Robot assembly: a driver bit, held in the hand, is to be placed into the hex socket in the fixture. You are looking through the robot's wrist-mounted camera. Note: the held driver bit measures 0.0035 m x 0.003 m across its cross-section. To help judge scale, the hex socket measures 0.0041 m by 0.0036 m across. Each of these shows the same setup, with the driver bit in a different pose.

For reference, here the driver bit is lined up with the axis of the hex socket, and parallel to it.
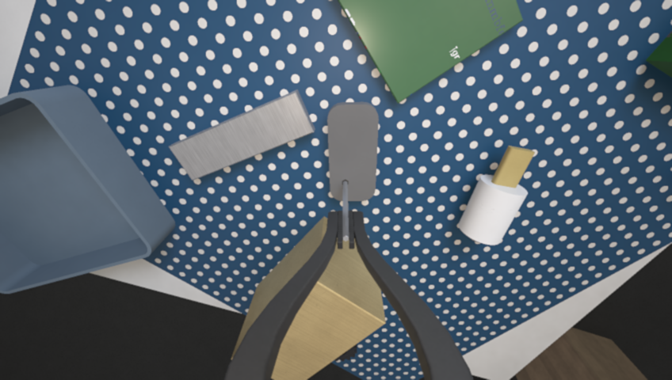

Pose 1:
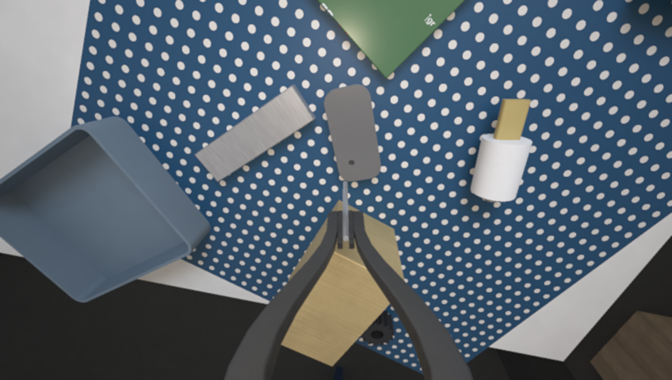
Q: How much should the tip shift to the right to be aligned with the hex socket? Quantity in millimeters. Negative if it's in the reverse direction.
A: 2.9
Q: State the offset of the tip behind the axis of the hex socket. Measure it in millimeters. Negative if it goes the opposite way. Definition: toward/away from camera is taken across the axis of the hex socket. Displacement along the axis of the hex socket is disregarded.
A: 7.8
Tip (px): (345, 182)
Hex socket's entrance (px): (351, 163)
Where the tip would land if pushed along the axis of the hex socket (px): (346, 172)
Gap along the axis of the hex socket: 17.8 mm

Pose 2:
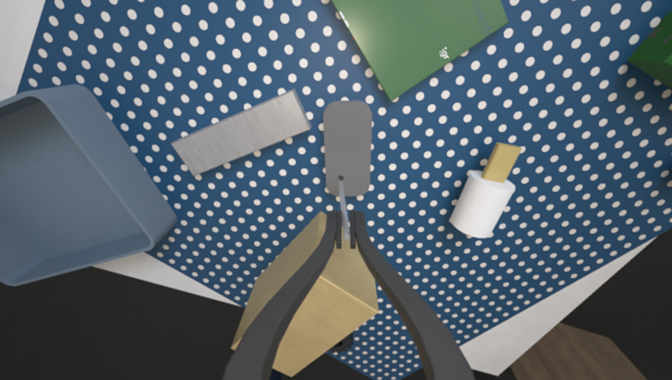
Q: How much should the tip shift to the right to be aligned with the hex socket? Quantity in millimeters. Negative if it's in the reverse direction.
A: 0.2
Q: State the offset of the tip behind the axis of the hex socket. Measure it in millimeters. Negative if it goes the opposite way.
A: -0.1
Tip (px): (340, 183)
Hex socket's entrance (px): (340, 178)
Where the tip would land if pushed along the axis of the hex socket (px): (340, 178)
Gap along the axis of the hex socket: 8.1 mm

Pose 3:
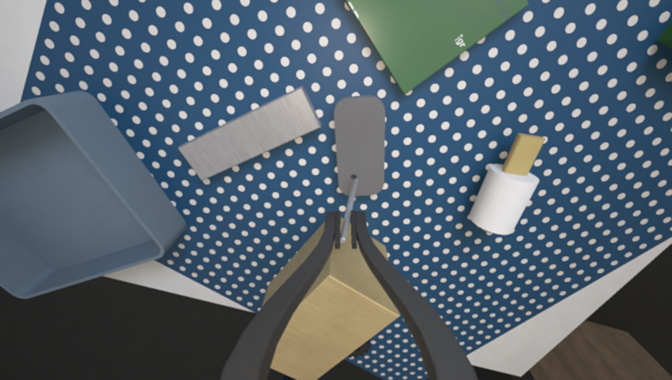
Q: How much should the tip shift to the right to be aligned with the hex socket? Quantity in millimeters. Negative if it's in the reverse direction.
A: -1.3
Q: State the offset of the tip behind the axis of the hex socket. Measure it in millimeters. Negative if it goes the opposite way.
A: 1.0
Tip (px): (355, 180)
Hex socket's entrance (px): (353, 177)
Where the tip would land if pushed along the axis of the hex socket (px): (355, 178)
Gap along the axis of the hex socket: 2.2 mm
